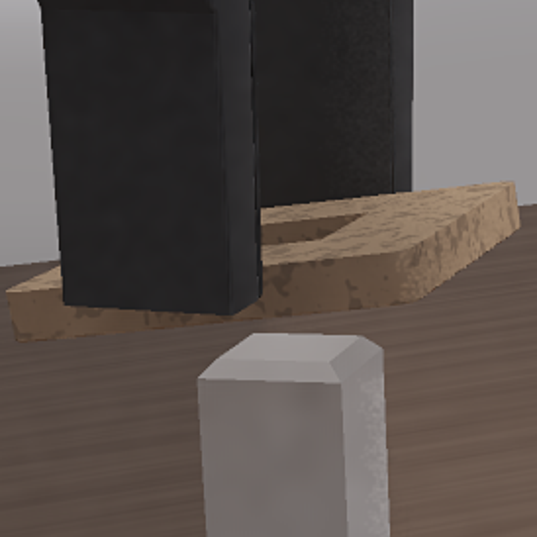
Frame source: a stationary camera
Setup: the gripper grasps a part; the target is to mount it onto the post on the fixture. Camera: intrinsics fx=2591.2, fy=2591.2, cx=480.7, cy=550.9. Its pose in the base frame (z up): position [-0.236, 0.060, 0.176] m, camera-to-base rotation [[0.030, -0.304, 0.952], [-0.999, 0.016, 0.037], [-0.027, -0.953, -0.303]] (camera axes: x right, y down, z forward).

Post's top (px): (290, 347)
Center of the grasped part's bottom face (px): (279, 282)
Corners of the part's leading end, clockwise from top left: (8, 344), (167, 264), (525, 226), (415, 304)
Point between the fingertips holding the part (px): (253, 248)
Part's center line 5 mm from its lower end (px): (272, 241)
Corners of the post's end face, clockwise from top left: (217, 358), (254, 332), (361, 335), (329, 362)
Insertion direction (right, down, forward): [0.03, 0.95, 0.30]
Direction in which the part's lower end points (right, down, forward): [0.15, 0.96, 0.26]
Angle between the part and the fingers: 9°
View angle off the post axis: 77°
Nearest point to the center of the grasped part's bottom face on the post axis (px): (287, 279)
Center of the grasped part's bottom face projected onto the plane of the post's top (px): (283, 350)
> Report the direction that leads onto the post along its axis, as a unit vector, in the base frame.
[0.00, 0.00, -1.00]
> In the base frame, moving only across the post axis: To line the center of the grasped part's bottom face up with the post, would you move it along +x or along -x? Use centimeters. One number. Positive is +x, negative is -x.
0.16
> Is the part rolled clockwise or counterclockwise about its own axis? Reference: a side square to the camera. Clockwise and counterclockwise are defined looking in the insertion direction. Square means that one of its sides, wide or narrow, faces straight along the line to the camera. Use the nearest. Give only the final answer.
Clockwise
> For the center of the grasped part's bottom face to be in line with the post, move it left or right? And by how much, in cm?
Right, 0.09 cm
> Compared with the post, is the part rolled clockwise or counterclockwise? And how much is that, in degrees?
Clockwise, 1°
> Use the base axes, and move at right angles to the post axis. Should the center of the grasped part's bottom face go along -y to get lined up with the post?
Yes
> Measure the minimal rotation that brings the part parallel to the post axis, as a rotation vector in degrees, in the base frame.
[7, -2, 0]
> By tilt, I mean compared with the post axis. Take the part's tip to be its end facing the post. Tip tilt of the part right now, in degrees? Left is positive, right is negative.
-7°
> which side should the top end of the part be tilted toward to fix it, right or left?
right
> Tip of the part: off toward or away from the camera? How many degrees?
Toward, 3°
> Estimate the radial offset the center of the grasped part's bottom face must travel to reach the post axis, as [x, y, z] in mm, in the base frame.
[1.6, -0.8, 0.0]
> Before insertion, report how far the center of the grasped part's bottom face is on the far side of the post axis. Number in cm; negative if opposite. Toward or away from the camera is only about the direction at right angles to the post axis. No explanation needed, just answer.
-0.15
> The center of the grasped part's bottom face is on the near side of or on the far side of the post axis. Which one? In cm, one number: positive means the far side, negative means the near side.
-0.15
